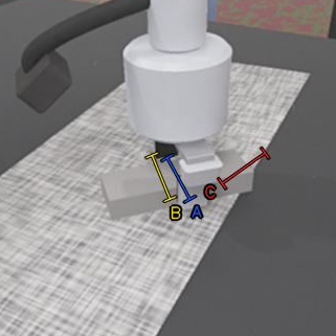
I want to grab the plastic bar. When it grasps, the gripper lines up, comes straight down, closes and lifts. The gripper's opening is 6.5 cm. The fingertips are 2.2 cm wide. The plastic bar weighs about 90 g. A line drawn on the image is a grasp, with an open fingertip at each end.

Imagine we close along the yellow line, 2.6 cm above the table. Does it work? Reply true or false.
false
